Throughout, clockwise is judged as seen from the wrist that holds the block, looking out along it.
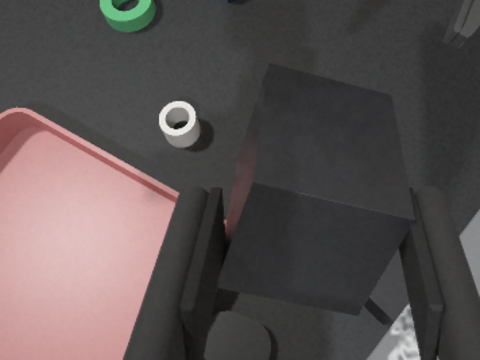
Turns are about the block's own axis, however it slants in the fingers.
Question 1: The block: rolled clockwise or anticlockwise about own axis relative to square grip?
clockwise

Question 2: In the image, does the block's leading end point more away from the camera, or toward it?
away

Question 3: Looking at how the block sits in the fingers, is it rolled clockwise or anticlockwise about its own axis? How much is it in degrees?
17 degrees clockwise
